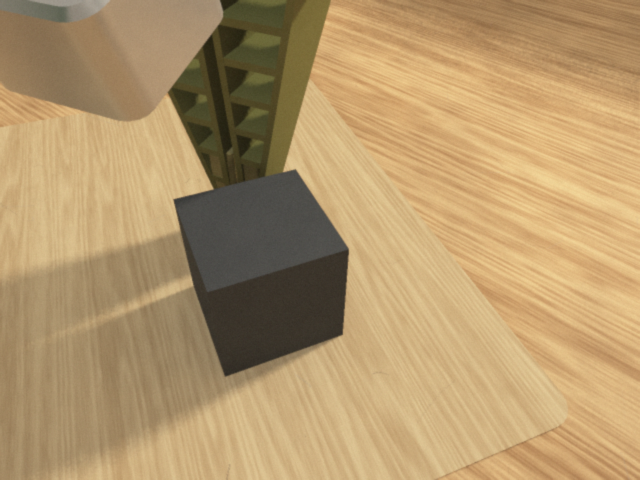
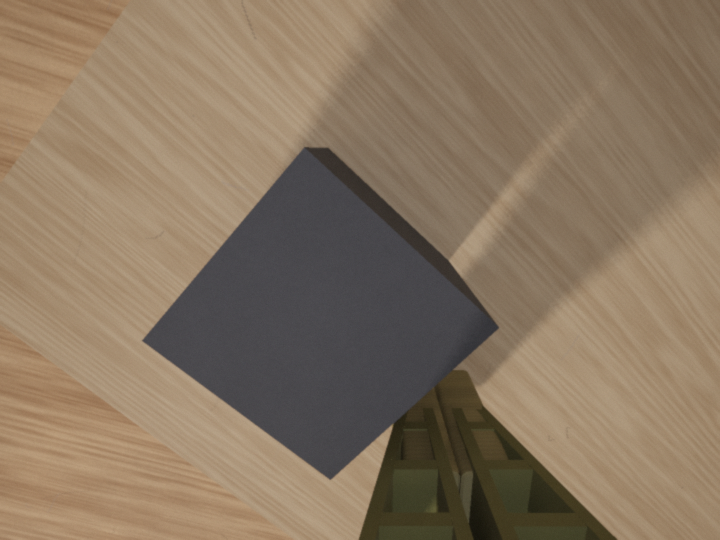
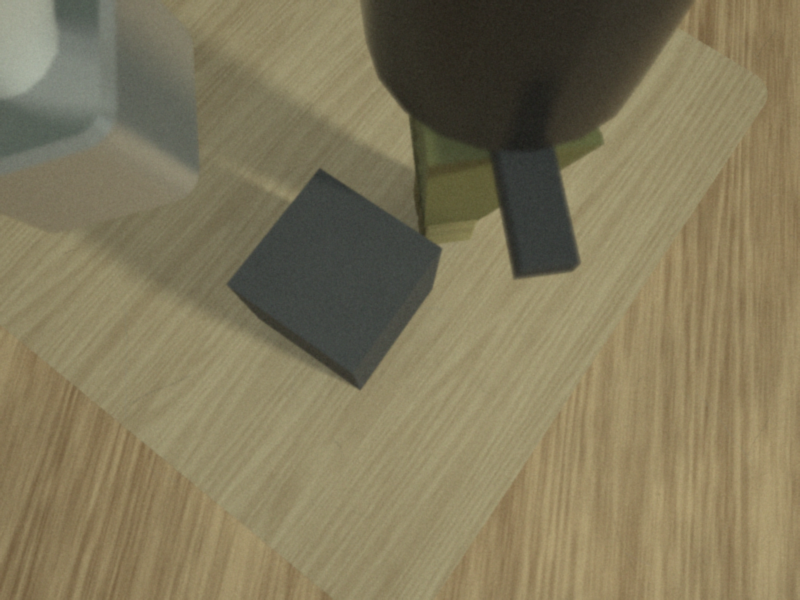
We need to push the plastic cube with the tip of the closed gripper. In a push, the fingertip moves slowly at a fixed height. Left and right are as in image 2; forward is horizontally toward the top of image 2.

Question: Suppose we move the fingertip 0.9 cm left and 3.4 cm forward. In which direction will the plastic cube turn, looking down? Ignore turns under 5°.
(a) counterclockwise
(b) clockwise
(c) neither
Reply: a
